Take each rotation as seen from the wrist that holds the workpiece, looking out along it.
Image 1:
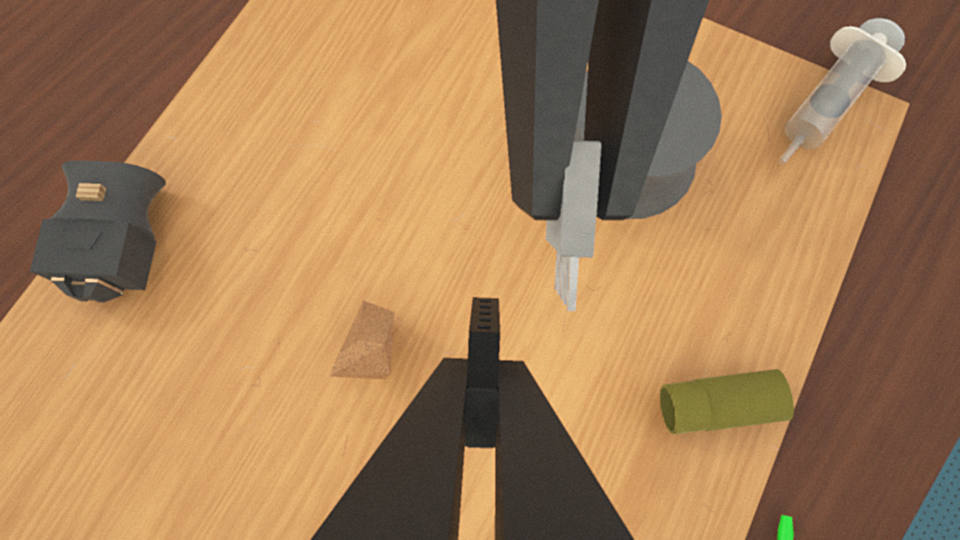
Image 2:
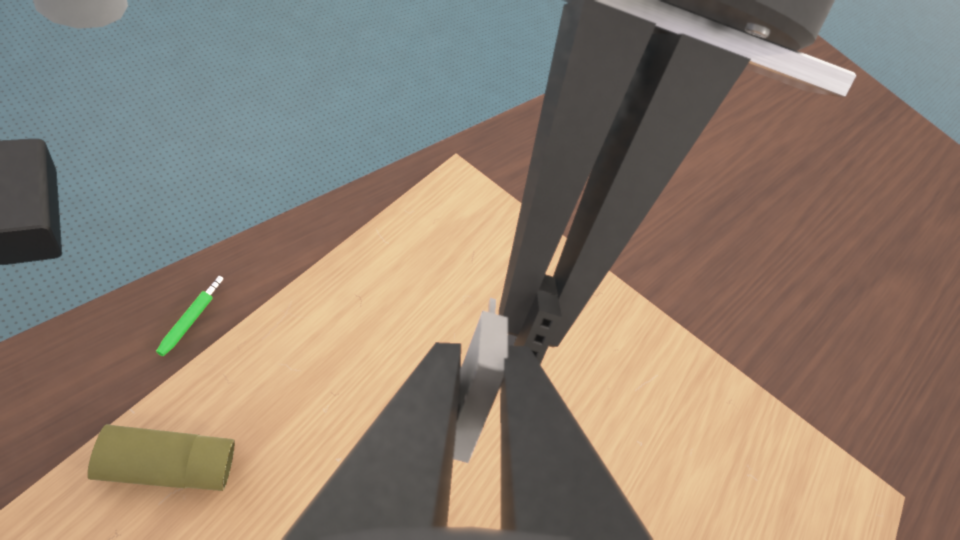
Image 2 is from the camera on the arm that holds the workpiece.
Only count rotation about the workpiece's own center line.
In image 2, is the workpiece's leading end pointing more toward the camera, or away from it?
away
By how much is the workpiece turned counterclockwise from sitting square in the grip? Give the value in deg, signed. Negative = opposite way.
-16
